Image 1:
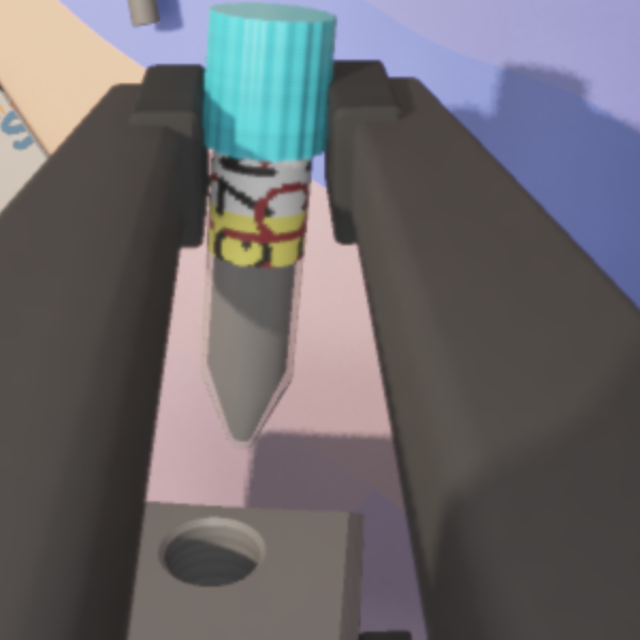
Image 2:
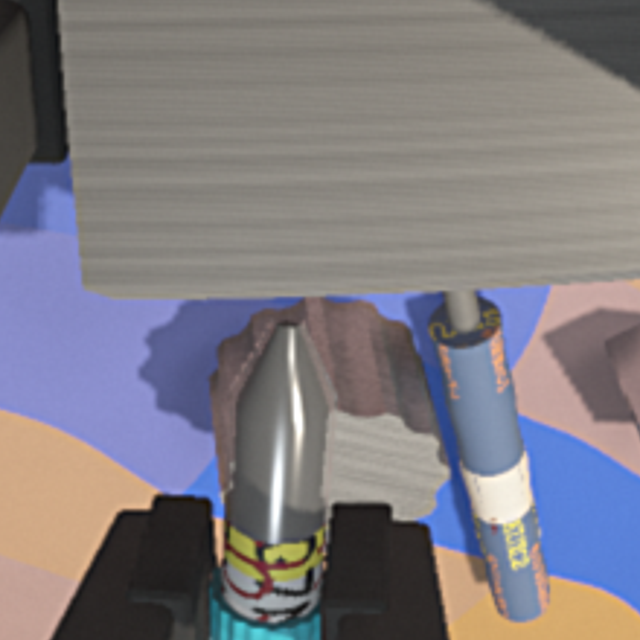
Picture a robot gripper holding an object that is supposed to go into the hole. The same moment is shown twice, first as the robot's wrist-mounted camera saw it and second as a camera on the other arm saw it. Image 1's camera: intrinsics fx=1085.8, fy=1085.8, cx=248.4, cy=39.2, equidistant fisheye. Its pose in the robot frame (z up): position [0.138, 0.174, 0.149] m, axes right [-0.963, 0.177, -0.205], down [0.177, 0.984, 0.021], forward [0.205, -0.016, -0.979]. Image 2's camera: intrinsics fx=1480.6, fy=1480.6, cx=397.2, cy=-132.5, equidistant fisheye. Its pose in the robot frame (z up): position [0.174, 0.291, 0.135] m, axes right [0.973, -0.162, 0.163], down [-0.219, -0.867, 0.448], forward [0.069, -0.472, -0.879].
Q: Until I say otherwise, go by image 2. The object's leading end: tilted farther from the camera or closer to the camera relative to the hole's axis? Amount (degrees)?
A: 5° closer
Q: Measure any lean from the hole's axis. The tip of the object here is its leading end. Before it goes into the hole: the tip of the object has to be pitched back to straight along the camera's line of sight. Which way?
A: Away from the lens
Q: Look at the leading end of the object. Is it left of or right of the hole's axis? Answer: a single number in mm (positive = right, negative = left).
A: -3.4
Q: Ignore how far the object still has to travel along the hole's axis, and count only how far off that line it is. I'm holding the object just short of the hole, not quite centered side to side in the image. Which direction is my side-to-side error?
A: Leftward.
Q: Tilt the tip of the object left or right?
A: Left
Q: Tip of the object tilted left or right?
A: Right
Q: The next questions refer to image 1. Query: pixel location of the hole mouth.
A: (211, 551)
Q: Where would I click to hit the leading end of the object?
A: (240, 443)
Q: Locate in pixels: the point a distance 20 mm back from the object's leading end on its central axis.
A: (255, 252)
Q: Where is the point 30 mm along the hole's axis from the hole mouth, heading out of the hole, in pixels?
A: (197, 301)
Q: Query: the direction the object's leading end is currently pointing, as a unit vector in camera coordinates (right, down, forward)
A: [-0.07, 0.98, 0.17]
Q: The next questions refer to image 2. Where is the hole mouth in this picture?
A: (329, 150)
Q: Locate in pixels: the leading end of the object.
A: (288, 319)
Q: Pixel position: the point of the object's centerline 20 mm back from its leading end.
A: (276, 506)
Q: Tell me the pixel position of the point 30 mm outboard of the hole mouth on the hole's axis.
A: (336, 479)
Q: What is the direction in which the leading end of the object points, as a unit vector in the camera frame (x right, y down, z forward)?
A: [0.09, -0.94, -0.31]
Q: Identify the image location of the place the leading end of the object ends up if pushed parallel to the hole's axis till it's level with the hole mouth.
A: (282, 151)
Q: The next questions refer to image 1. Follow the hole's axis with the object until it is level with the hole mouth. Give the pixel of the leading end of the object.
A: (245, 552)
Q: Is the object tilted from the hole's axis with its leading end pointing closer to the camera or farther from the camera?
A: closer
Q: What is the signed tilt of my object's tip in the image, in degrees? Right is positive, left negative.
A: -6°
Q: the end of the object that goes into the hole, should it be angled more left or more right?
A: right
